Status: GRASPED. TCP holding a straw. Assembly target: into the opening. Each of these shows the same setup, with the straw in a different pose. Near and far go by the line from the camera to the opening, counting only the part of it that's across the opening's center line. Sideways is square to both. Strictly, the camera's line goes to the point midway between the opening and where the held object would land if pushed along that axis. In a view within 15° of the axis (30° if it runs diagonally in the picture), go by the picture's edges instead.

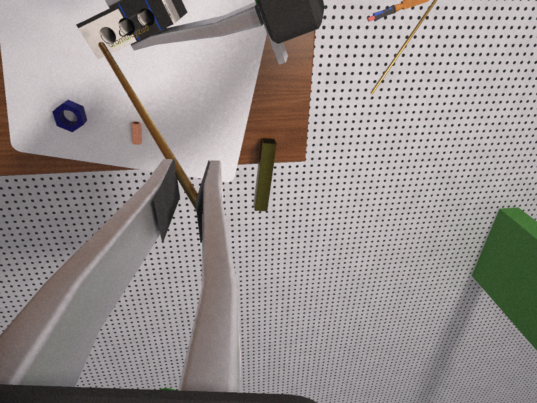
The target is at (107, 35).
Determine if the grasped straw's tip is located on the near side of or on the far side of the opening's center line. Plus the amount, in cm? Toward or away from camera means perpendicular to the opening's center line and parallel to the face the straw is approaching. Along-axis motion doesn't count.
0.6 cm to the near side
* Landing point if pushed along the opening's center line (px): (116, 35)
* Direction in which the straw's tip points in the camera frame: [-0.50, -0.63, 0.59]

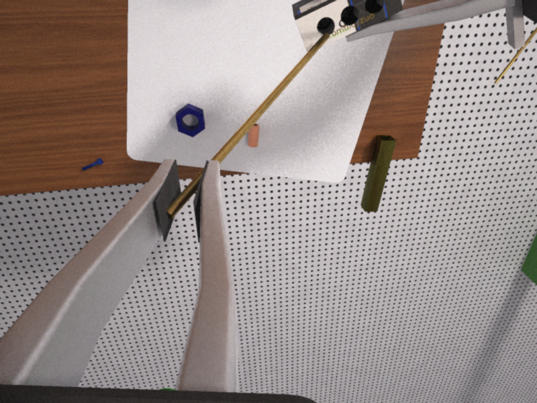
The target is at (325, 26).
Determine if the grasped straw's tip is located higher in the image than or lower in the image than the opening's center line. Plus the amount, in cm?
0.4 cm lower
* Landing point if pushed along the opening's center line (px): (325, 34)
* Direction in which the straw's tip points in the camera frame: [0.46, -0.67, 0.58]

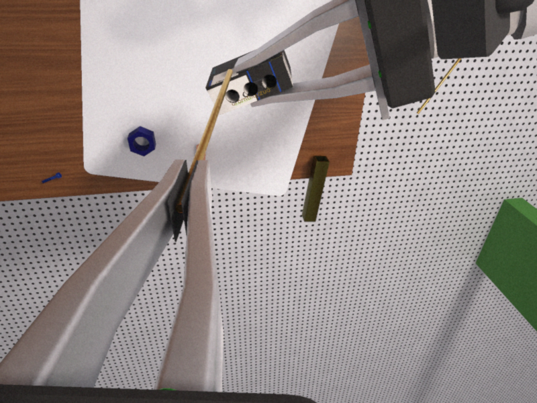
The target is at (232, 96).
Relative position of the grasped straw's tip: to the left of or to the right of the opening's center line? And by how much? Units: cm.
0.6 cm left
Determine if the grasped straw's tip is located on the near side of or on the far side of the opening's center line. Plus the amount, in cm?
2.2 cm to the near side
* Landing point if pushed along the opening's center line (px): (231, 66)
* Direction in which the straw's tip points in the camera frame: [0.03, -0.59, 0.81]

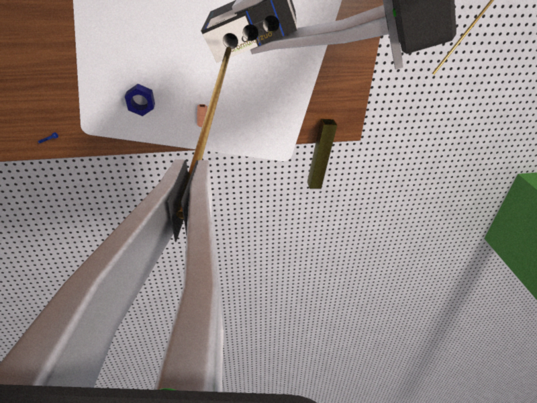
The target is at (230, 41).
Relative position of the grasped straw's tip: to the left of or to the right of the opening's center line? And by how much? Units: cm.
0.1 cm right
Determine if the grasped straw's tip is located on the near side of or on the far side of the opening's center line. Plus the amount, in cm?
0.2 cm to the far side
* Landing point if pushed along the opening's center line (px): (230, 43)
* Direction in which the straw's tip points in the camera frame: [0.03, -0.67, 0.74]

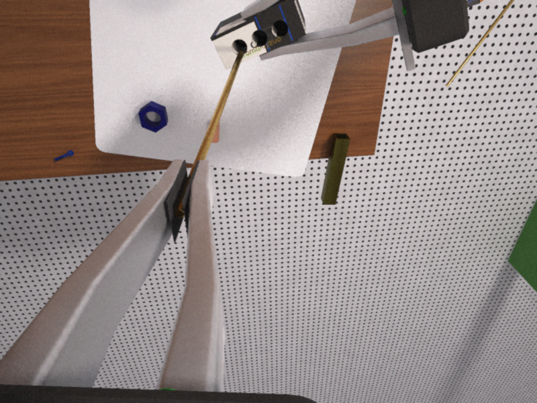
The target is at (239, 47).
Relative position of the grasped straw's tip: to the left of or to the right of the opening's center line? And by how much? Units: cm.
0.2 cm right
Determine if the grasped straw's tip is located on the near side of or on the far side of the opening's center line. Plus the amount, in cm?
0.0 cm
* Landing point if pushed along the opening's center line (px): (242, 49)
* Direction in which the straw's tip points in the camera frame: [0.08, -0.66, 0.75]

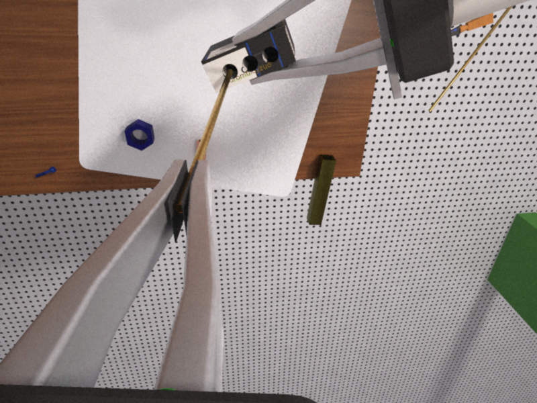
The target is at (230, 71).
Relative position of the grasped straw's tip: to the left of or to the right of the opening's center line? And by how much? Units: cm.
0.0 cm
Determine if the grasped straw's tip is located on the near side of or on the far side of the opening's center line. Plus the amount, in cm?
0.0 cm
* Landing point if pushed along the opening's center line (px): (230, 71)
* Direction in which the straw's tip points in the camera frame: [0.03, -0.59, 0.81]

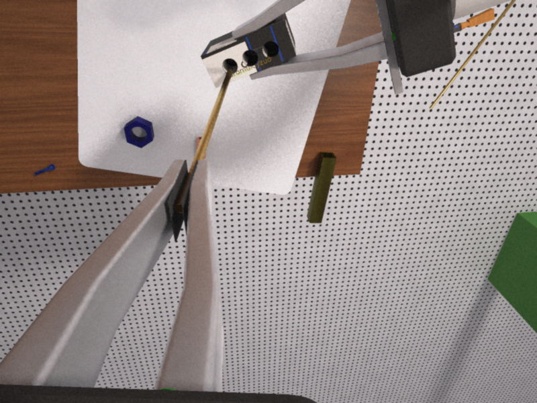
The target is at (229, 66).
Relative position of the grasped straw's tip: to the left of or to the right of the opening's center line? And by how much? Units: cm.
0.1 cm right
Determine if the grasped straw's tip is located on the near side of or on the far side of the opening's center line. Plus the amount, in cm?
0.3 cm to the far side
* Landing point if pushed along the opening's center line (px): (230, 71)
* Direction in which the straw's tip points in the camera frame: [0.03, -0.59, 0.81]

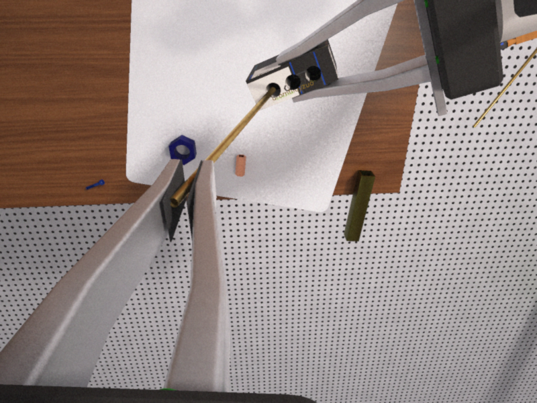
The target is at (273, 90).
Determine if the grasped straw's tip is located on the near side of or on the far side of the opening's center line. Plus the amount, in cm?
0.2 cm to the near side
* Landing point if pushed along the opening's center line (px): (273, 88)
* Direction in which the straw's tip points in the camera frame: [0.23, -0.50, 0.84]
